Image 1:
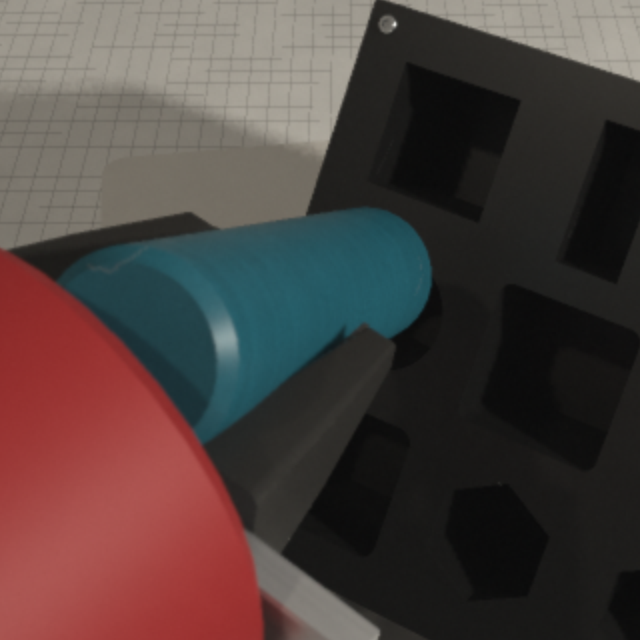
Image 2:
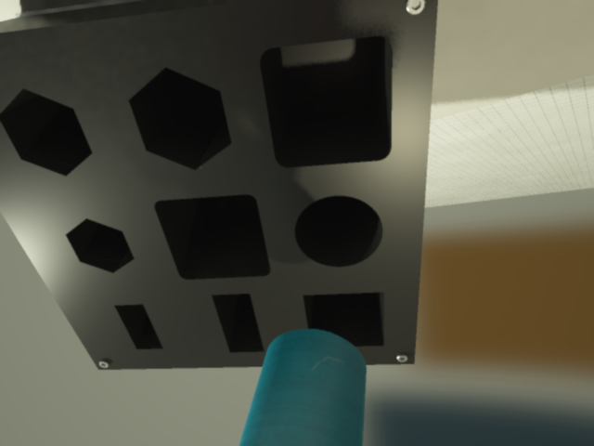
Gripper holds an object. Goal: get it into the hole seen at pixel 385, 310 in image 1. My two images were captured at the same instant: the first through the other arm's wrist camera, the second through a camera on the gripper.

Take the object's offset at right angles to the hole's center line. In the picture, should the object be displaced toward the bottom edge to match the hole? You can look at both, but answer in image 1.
Yes
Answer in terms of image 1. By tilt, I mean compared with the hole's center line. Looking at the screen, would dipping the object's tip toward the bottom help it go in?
Yes
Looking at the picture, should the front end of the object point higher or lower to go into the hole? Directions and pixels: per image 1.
lower
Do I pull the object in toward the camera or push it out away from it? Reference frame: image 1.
Push it out away from the camera, 13.7 mm.
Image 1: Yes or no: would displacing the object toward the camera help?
No
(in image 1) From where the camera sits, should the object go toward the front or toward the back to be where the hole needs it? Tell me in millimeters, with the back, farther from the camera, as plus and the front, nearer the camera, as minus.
+13.7 mm
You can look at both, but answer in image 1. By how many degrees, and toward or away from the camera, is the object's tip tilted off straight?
5 degrees, away from the camera.
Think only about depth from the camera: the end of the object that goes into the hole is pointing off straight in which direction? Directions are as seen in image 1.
Away from the camera
